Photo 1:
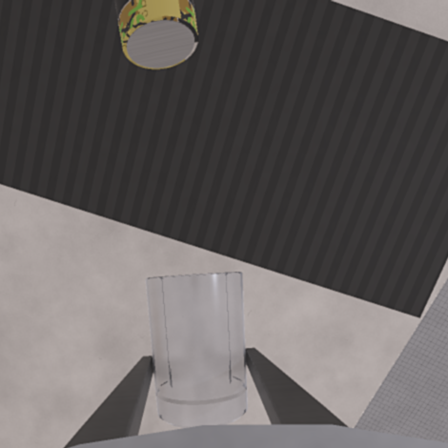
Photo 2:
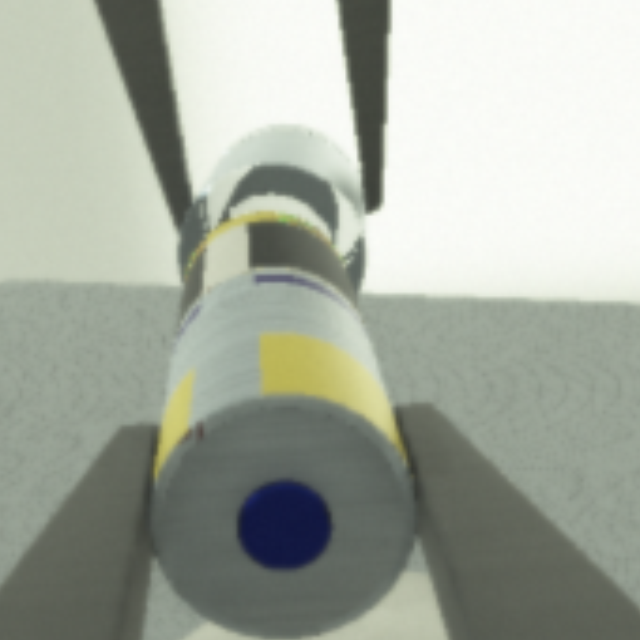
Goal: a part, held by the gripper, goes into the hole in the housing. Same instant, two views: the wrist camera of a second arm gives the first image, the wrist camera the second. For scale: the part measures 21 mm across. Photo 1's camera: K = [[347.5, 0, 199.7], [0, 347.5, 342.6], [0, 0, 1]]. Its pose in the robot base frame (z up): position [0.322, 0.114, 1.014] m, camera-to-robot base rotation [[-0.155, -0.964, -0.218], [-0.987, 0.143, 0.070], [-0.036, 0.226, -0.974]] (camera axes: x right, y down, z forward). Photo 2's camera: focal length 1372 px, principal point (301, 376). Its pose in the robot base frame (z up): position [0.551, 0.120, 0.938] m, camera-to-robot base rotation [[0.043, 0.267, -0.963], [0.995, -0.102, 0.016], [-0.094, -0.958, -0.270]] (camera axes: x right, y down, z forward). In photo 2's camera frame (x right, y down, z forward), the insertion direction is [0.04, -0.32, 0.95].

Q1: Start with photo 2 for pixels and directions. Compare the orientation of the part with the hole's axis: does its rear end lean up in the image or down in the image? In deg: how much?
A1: 0°
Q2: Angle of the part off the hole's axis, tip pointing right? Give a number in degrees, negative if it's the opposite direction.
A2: -5
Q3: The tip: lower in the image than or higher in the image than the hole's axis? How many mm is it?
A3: Higher, 10.7 mm
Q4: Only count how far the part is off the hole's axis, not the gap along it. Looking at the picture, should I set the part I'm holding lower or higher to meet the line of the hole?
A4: lower
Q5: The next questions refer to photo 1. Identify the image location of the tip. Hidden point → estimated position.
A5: (160, 46)
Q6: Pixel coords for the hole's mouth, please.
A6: (193, 274)
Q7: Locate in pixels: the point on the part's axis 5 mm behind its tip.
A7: (157, 26)
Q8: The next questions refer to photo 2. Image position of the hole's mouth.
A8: (271, 258)
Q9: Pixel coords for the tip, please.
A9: (267, 292)
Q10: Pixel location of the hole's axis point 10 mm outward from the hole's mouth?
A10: (267, 272)
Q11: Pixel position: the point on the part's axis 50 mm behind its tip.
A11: (277, 432)
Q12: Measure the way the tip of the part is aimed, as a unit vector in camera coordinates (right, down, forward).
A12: [-0.04, -0.31, 0.95]
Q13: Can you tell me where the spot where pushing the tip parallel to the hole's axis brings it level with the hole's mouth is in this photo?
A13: (291, 196)
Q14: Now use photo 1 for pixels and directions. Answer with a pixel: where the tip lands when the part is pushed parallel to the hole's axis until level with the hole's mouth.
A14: (177, 275)
